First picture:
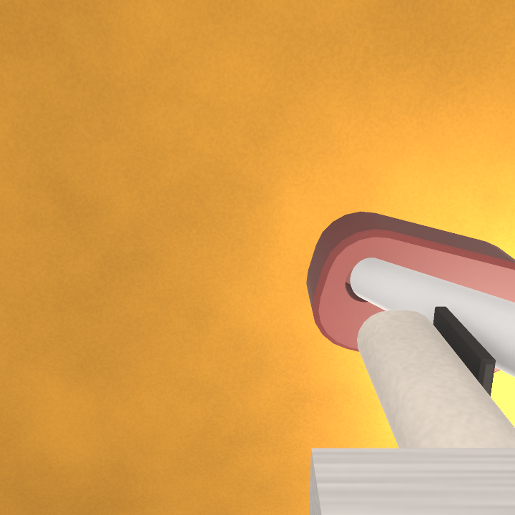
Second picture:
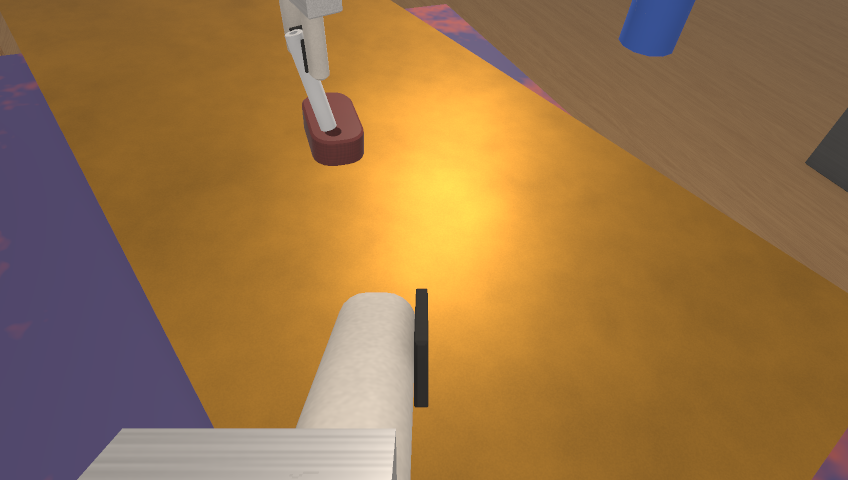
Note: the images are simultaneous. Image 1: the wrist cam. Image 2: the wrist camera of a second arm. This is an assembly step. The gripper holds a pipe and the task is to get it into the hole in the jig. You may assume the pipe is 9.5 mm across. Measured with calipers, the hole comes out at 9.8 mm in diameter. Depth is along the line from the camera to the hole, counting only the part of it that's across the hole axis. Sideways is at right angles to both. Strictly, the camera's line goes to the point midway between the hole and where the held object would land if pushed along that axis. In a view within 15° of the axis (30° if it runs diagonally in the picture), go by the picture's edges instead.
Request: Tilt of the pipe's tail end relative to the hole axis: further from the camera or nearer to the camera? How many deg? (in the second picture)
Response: further, 8°

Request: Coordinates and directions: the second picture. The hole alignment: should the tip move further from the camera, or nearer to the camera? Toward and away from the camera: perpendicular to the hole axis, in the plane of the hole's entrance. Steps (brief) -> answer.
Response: The second picture: tip at (328, 127), hole at (333, 131)
The first picture: tip at (370, 278), hole at (366, 283)
Let g be the gap along the axis, d the offset away from the second picture's camera, and s the offset to the right in the second picture
s ≈ -2.5 mm
In the second picture it looks 2.6 mm out along the axis: 0.82 g + 0.57 d = 2.6
In the first picture it looks 1.2 mm across the axis (right is positive): 0.61 d - 0.79 s = 1.2
Solving: g = 4.1 mm, d = -1.3 mm
=> further

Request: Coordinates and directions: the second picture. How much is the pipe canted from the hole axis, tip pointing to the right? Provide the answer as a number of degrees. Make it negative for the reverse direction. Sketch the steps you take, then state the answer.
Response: Tip at (328, 127)
50 mm back along its center line: (296, 42)
If it were straight, that would be at (323, 43)
The difference has a component of 26.8 px to the left
At about 2.0 px/mm, that's 26.8 / 2.0 = 13.4 mm
Its tail end leans asin(13.4 / 50) = 16° that way, so its tip points to the right
=> 16
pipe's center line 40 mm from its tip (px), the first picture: (486, 326)
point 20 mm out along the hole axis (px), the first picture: (386, 322)
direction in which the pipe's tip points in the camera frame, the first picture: [-0.22, -0.14, 0.96]
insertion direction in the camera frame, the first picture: [0.00, -0.34, 0.94]
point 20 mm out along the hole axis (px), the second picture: (331, 101)
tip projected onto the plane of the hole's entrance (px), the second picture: (328, 132)
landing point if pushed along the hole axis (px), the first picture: (366, 272)

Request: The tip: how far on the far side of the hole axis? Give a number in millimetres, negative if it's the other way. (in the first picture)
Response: -2.4

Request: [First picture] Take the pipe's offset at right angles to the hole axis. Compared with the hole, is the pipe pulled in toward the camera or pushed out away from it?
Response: Pulled in

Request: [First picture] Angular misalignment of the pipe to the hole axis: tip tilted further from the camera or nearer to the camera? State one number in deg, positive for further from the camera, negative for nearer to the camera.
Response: 4
